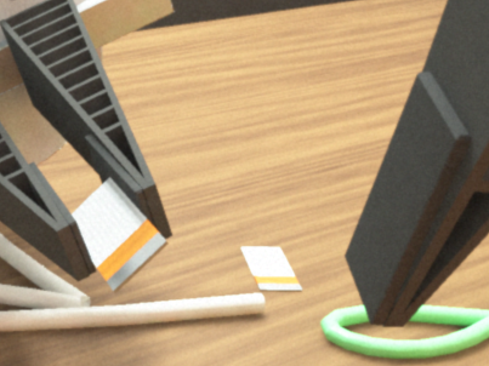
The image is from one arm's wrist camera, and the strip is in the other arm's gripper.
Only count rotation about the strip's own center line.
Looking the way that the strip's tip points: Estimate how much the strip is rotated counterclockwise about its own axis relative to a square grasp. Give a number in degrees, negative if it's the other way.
-22

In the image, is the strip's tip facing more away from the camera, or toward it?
toward

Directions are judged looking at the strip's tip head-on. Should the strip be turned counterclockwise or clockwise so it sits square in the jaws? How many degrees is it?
clockwise, 22°
